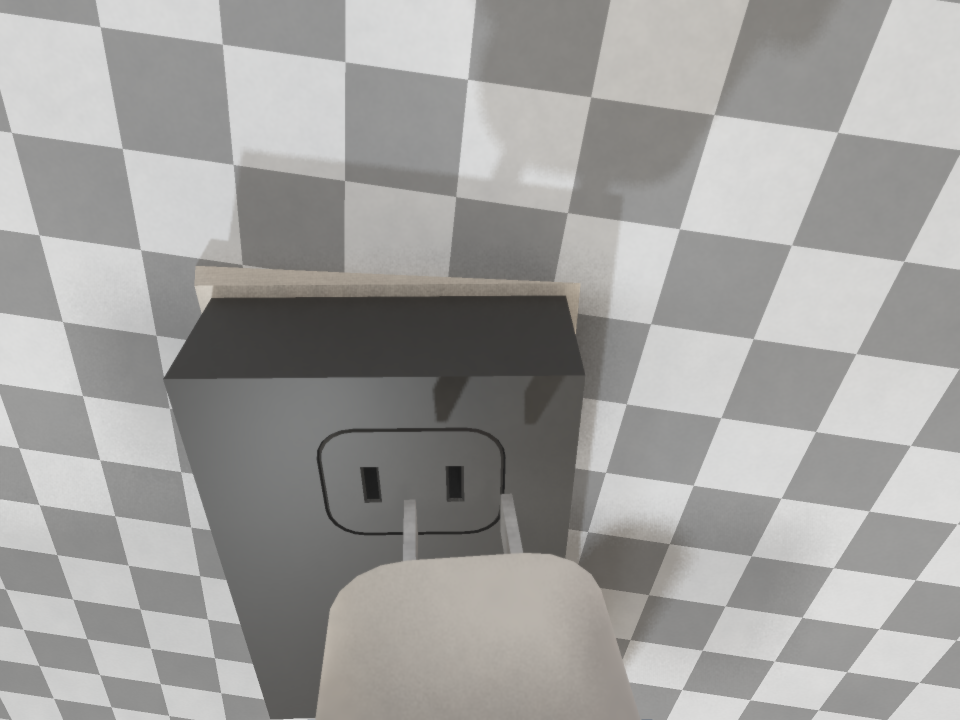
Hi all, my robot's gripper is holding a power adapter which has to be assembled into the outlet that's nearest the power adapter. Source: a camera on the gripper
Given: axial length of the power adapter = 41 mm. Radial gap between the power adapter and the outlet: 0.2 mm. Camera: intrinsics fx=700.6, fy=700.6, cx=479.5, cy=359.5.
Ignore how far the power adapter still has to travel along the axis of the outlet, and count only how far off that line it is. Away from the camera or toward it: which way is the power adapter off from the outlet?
toward
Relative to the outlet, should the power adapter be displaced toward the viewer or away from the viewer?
Away from the viewer
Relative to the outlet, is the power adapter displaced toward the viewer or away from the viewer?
Toward the viewer
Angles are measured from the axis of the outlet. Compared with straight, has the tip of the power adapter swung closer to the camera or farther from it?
farther
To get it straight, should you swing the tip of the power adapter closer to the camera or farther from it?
closer
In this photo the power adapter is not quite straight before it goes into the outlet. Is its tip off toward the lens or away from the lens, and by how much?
Away from the lens, 6.3°
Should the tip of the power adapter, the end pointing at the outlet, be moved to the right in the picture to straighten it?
Yes
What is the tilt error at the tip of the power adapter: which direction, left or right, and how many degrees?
Left, 3.1°
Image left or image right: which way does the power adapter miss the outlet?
Image right
